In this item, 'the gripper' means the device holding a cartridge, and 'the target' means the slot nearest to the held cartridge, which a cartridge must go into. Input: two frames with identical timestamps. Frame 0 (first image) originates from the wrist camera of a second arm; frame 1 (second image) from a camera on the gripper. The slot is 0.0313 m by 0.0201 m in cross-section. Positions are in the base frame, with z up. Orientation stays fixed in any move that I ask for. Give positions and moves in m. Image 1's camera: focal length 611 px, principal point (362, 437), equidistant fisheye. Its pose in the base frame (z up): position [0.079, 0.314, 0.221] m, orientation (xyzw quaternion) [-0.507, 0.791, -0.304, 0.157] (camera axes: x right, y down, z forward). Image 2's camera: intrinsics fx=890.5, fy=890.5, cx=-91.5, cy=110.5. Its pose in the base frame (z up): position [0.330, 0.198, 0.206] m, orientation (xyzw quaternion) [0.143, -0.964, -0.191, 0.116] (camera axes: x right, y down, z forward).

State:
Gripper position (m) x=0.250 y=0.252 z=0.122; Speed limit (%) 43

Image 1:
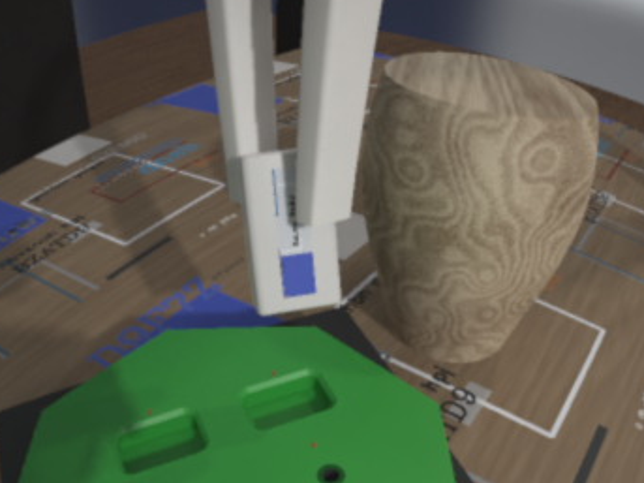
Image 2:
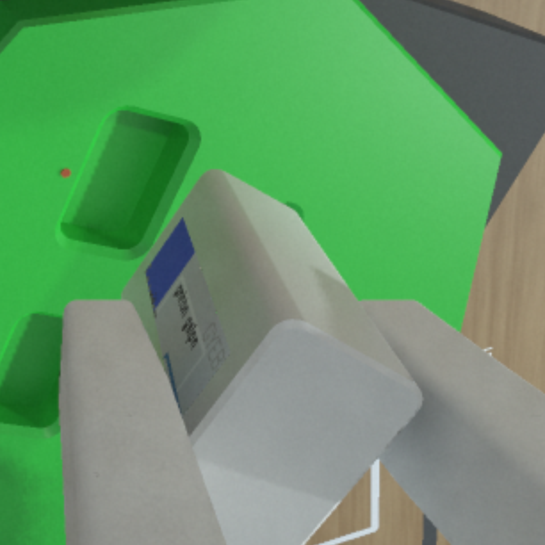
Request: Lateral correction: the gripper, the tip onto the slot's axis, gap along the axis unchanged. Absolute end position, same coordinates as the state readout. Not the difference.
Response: x=0.244 y=0.259 z=0.122

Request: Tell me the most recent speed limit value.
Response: 43%
